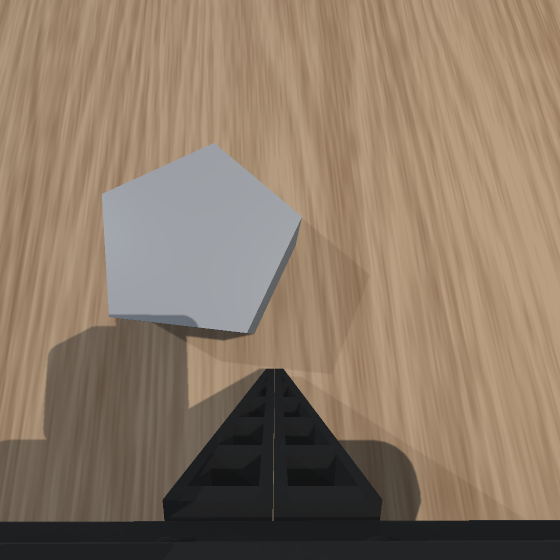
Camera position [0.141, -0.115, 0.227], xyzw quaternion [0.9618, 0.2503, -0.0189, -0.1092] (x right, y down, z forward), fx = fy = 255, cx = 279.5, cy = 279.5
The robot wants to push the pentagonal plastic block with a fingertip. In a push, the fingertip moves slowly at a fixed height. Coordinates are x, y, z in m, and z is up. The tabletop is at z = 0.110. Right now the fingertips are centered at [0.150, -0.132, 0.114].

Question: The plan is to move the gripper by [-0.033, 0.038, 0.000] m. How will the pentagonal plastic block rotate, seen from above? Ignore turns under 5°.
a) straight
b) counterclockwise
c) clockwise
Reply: b

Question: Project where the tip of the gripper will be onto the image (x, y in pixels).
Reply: [251, 268]

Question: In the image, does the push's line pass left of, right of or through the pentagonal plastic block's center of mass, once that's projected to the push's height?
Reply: Right of it
